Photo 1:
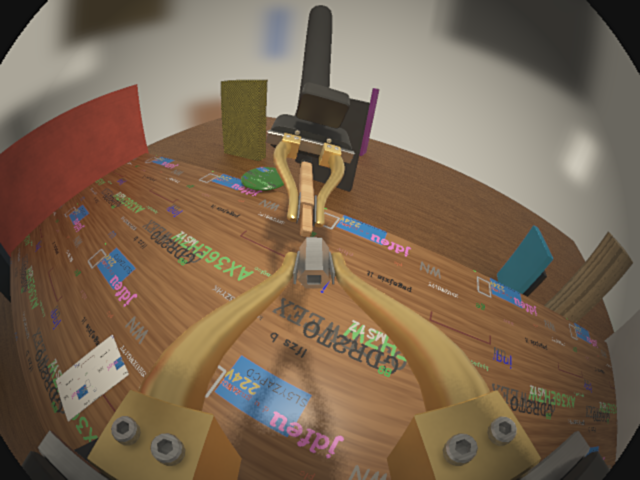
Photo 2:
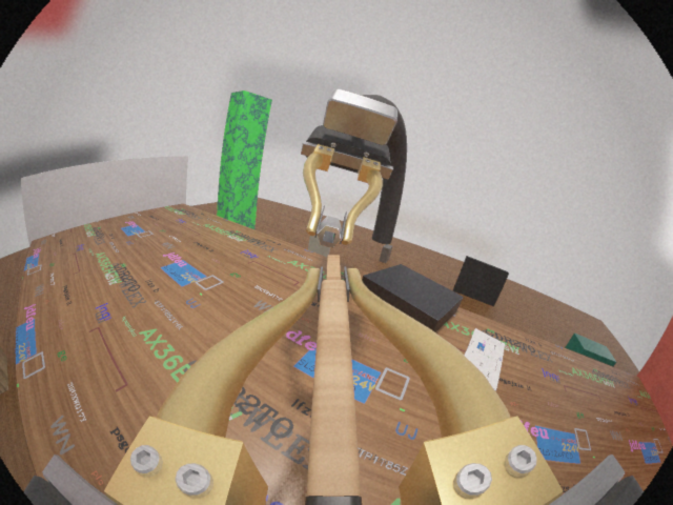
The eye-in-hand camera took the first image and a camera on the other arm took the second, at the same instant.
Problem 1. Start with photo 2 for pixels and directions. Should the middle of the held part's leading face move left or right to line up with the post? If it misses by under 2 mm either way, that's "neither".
right
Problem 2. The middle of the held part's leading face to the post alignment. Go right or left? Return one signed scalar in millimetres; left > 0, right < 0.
-2.8
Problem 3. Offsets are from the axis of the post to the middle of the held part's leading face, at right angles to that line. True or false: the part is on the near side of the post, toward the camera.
True
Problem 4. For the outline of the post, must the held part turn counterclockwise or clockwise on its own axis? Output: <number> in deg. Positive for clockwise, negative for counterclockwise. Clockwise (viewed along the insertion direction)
+16
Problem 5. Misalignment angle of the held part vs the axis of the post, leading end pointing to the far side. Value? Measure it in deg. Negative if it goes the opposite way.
-1
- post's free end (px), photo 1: (306, 233)
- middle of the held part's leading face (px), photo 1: (314, 247)
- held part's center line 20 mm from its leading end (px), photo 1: (314, 275)
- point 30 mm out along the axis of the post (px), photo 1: (306, 269)
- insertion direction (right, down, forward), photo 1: [-0.04, -0.67, 0.74]
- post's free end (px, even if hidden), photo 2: (333, 259)
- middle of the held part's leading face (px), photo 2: (329, 236)
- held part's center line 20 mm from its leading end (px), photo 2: (330, 227)
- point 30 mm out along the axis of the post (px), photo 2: (333, 239)
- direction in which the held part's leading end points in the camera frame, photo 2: [-0.03, 0.43, -0.90]
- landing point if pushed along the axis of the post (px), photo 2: (328, 249)
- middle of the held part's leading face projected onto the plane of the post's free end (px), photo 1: (313, 226)
